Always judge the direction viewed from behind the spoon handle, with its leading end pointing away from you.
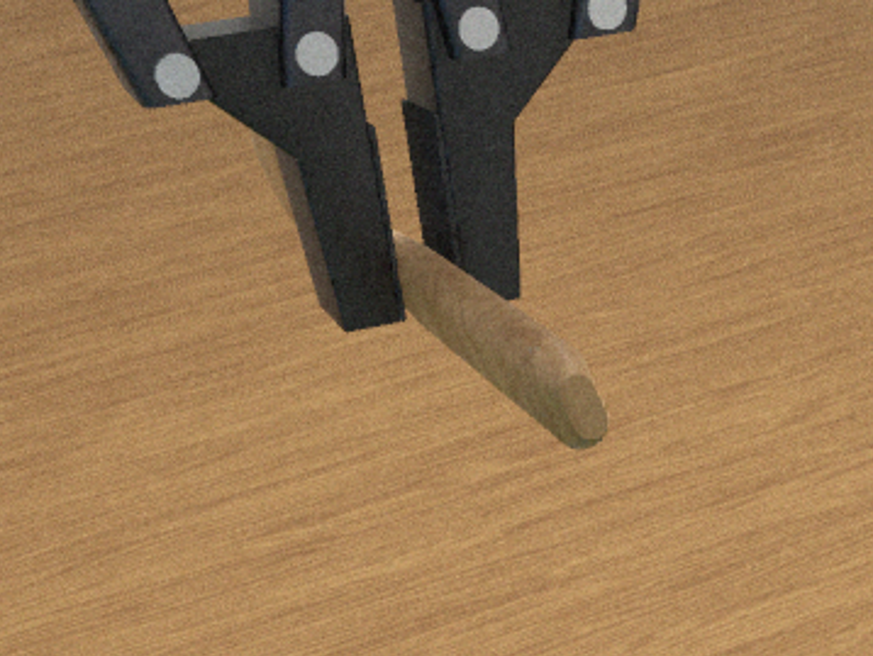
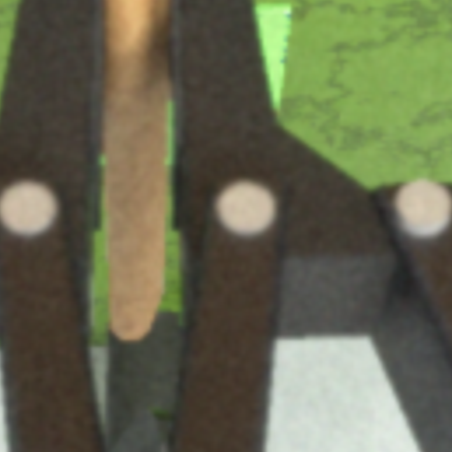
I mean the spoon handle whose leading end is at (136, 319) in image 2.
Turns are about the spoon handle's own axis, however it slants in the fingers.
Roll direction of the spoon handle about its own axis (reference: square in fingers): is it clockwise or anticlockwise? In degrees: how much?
clockwise, 18°
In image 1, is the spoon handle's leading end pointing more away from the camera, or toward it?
toward
